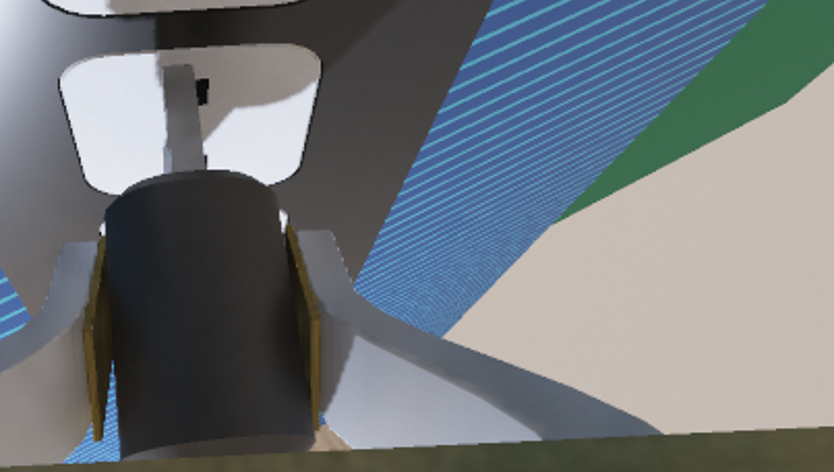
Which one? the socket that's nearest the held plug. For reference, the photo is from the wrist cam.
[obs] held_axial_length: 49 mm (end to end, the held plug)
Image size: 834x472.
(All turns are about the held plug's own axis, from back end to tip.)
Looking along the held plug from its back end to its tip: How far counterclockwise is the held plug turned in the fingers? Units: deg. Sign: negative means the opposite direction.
-3
